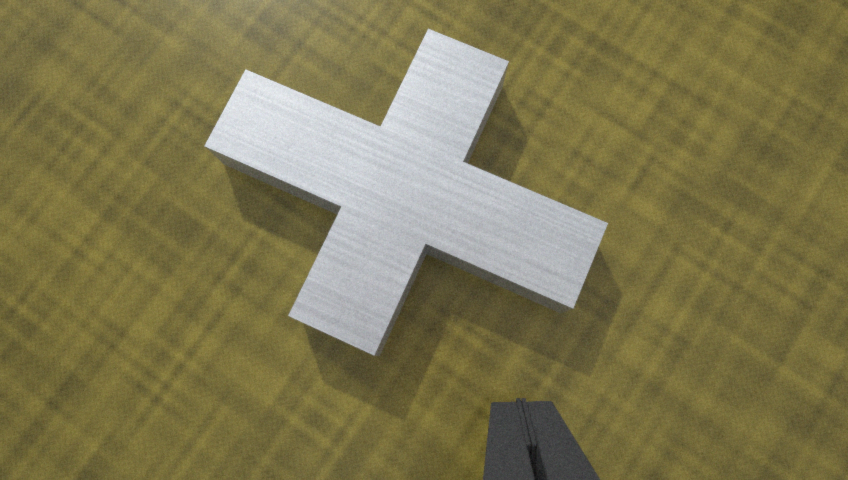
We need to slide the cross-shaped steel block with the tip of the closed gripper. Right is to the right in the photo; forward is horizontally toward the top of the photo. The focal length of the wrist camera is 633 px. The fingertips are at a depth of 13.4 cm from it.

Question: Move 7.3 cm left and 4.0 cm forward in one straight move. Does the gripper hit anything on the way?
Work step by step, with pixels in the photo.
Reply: Path of the gripper's tip: (519, 422) to (191, 237)
Height above the table: 0.6 cm to 0.6 cm
After 2.7 cm, a finger hits the cross-shaped steel block at (380, 340).
Answer: Yes

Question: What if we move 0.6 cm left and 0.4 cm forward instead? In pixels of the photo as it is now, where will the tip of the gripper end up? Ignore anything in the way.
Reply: (489, 404)

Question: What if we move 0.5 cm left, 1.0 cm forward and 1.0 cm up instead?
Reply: (498, 376)
